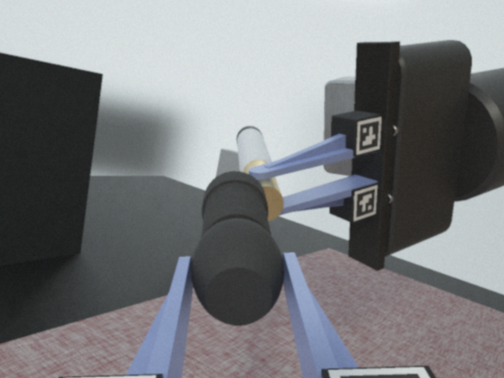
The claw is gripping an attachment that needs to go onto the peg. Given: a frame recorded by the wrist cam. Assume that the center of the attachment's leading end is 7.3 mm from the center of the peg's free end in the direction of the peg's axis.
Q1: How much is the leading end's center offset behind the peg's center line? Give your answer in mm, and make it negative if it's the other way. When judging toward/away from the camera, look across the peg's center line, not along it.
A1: -5.8
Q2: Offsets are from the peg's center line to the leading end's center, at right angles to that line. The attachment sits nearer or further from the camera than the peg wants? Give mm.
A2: Nearer, 5.8 mm.
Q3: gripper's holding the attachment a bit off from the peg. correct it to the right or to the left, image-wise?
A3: to the right
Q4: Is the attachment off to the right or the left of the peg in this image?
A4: The left
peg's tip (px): [264, 204]
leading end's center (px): [234, 201]
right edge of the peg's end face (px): [283, 201]
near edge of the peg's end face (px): [262, 186]
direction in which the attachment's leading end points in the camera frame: [0.01, -0.35, 0.94]
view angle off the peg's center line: 21 deg
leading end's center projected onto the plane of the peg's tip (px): [234, 194]
